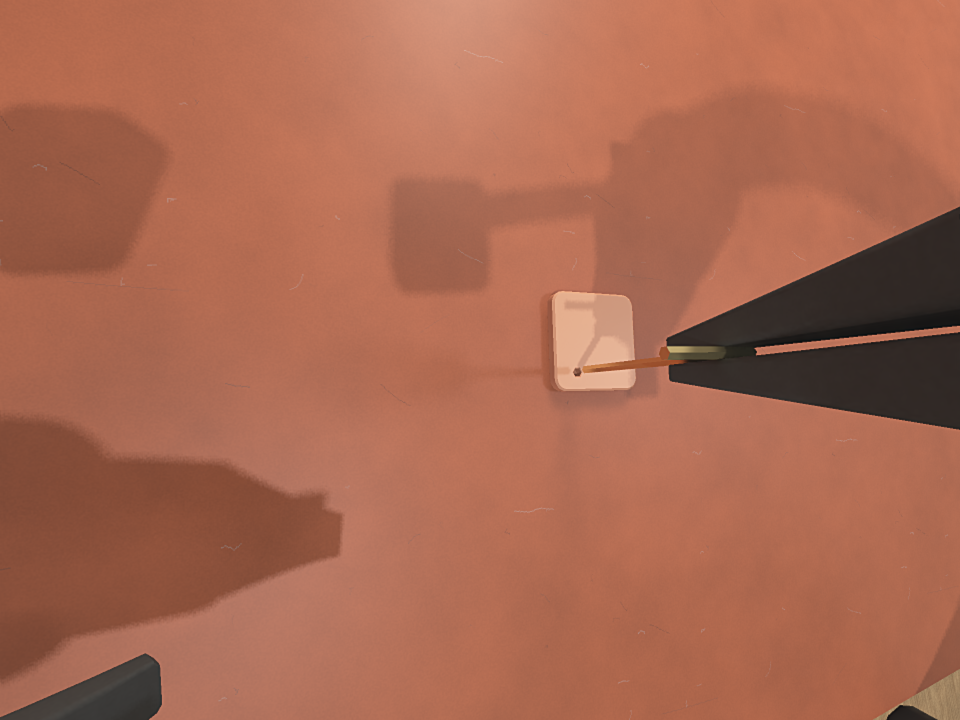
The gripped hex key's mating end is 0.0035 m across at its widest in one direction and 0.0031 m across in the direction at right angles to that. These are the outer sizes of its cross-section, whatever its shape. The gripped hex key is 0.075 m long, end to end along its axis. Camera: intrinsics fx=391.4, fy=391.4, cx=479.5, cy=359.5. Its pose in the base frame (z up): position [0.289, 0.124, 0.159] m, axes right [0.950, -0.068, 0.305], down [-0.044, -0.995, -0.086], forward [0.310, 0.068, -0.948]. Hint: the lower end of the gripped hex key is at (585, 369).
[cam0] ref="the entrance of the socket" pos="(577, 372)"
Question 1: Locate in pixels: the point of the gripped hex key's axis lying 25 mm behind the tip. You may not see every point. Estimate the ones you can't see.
(622, 365)
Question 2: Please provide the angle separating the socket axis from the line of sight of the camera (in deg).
32 deg
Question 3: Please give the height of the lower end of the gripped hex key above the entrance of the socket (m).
0.0061 m
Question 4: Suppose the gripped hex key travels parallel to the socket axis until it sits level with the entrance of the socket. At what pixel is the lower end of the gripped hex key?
(577, 370)
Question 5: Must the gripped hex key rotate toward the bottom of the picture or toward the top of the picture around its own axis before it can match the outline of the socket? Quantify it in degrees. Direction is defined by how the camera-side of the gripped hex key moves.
Hard to tell from this view: somewhere between 8 deg up and 26 deg down. I'd look again from closer, or from another side.
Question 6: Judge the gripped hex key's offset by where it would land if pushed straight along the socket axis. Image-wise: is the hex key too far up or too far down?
Too far up
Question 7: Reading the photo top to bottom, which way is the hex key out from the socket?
Toward the top
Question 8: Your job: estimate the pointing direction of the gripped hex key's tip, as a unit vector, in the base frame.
[0.00, 0.00, -1.00]
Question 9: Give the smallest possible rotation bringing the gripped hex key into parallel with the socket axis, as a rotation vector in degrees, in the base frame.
[0, 0, 0]
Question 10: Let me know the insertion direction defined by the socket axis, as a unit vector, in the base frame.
[0.00, 0.00, -1.00]
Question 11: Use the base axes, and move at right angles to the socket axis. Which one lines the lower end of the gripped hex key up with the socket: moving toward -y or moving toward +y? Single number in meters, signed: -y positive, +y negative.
+0.0008
